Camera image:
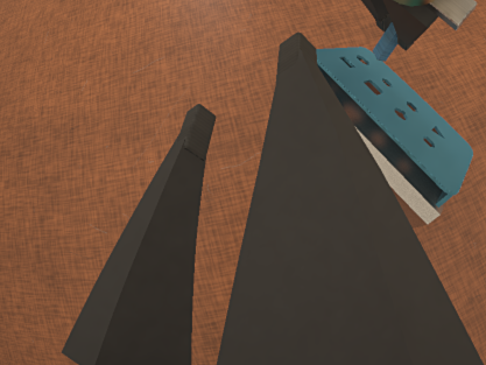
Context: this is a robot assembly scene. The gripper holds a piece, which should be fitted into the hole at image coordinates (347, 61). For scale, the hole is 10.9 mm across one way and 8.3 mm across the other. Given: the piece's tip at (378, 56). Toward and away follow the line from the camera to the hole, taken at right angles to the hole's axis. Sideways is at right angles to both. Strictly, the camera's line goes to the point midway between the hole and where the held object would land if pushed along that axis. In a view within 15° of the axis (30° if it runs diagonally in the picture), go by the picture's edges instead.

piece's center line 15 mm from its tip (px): (389, 41)
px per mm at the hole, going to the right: 1.4
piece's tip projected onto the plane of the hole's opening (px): (367, 71)
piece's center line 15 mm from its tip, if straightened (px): (390, 40)

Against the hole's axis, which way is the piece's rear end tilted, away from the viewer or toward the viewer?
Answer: toward

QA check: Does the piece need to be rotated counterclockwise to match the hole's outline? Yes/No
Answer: Yes

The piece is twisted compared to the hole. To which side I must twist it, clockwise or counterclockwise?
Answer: Counterclockwise

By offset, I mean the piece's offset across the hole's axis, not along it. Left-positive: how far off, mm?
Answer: -15.8 mm

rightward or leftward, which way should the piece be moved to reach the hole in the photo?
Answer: leftward

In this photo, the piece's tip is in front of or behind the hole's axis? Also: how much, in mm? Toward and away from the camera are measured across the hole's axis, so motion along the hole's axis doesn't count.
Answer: Unclear from this view: probably between 9.0 mm behind and 19.0 mm behind. I'd look again from closer, or from another side.

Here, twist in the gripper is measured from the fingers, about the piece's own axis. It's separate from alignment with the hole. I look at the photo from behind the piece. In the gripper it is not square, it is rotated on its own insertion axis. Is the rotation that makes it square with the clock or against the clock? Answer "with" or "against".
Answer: against
